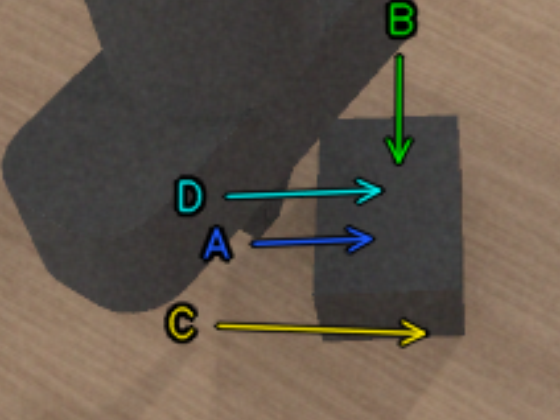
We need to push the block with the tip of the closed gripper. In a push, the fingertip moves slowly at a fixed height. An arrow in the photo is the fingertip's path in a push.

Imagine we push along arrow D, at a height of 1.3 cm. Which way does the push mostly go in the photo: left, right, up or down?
right

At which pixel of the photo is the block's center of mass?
(391, 226)

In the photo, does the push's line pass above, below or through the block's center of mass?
Above it

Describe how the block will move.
It slides, and turns clockwise by about 30° (seen from above).
